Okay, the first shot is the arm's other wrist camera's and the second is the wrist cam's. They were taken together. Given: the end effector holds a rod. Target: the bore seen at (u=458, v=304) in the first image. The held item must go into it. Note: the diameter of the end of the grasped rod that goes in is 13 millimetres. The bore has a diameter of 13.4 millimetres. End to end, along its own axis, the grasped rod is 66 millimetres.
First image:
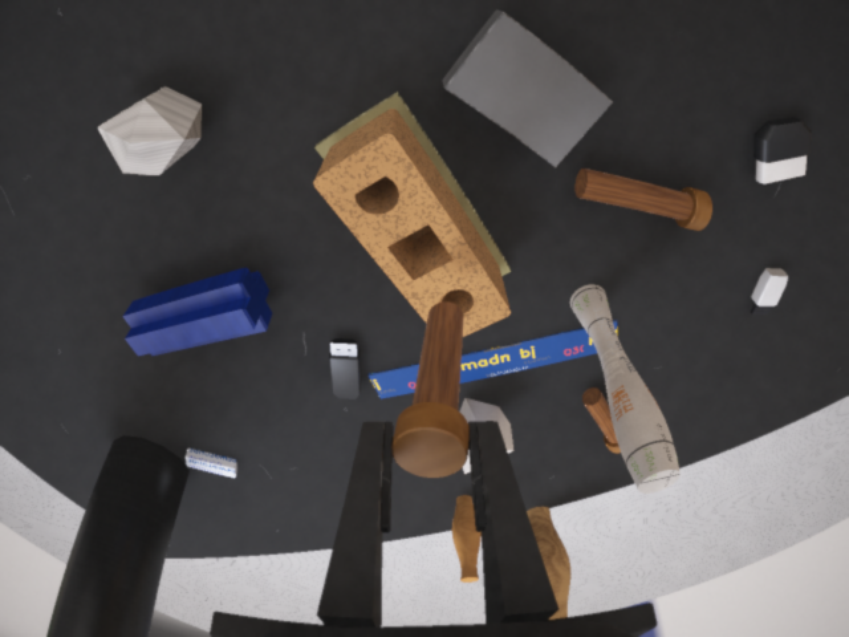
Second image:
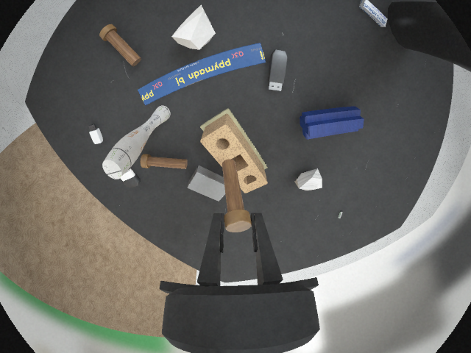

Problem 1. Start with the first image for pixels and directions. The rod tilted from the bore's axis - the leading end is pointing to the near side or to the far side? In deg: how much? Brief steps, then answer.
Leading end at [445, 317]
50 mm back along its center line: [434, 413]
If it were straight, that would be at [454, 430]
The difference has a component of 16.3 px to the near side
At about 2.12 px/mm, that's 16.3 / 2.12 = 7.7 mm
Its back end leans asin(7.7 / 50) = 9° that way, so its leading end points to the far side
Final answer: far side, 9°
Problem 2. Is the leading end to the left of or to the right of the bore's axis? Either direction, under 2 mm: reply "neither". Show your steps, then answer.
Leading end at [445, 317], bore at [458, 304]
Gap along the axis ≈ 20.1 mm
Pushed straight in, it lands at [443, 284]
Its miss has a component of 12.8 px left
Scale that way ≈ 2.48 px/mm
Offset = 12.8 / 2.48 = 5.2 mm
Final answer: left
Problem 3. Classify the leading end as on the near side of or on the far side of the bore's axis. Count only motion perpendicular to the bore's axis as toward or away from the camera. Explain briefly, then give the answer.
The first image: leading end at [445, 317], bore at [458, 304]
The second image: leading end at [228, 164], bore at [222, 144]
Let g be the gap along the axis, d the offset away from the first image's camera, and s the offset to the right in the first image
s ≈ -5.2 mm
In the first image it looks 4.2 mm out along the axis: 0.63 g + 0.78 d + 0.02 s = 4.2
In the second image it looks 18.0 mm out along the axis: 0.49 g - 0.84 d + 0.22 s = 18.0
Solving: g = 20.4 mm, d = -10.9 mm
Final answer: near side
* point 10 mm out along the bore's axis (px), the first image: [459, 320]
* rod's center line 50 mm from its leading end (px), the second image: [235, 209]
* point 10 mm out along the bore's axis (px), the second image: [222, 149]
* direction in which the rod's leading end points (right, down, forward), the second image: [-0.13, -0.74, 0.66]
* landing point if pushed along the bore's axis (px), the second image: [229, 152]
